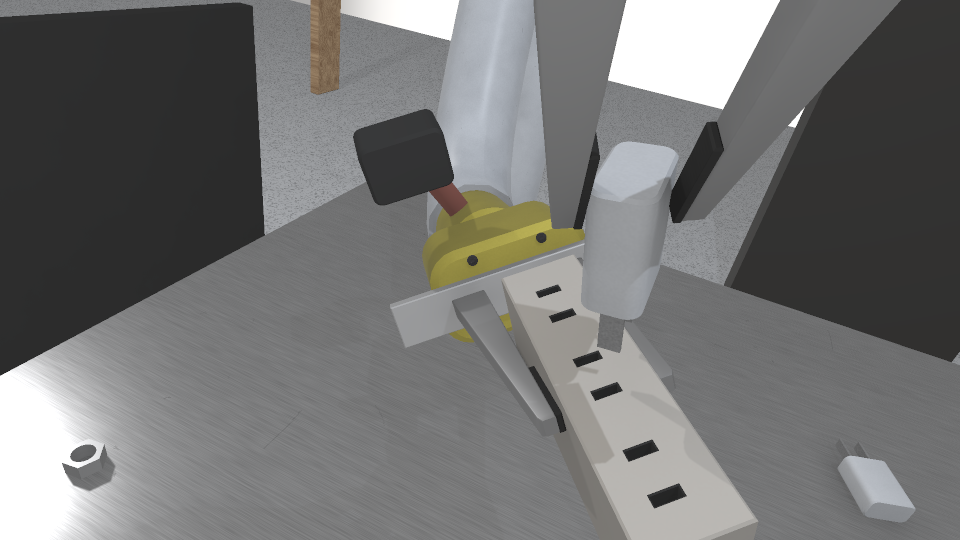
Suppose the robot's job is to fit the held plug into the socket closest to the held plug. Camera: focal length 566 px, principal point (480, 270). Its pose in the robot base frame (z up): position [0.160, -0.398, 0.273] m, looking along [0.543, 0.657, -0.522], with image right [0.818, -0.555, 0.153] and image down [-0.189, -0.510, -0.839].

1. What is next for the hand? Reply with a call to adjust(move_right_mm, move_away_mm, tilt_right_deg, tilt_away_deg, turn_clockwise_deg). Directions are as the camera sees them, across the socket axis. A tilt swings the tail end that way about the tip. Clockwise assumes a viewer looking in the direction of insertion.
adjust(-6.0, -6.6, -7, -2, -41)
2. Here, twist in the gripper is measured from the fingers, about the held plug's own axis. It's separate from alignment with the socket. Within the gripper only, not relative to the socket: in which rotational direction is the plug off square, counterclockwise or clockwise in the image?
Clockwise
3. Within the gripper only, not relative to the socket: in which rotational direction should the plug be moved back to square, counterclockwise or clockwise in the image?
Counterclockwise
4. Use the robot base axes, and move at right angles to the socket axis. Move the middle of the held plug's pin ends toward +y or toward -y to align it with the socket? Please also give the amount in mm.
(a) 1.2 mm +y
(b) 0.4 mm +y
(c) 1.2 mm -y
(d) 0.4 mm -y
c
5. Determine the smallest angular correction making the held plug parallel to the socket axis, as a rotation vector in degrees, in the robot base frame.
[-3, -7, -1]
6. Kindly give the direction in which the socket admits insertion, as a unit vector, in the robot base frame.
[0.36, -0.07, -0.93]
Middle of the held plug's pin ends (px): (615, 333)
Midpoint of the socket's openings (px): (596, 374)
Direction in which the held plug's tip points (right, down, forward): [0.06, 0.78, 0.63]
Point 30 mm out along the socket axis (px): (589, 299)
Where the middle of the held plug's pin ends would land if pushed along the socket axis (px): (616, 355)
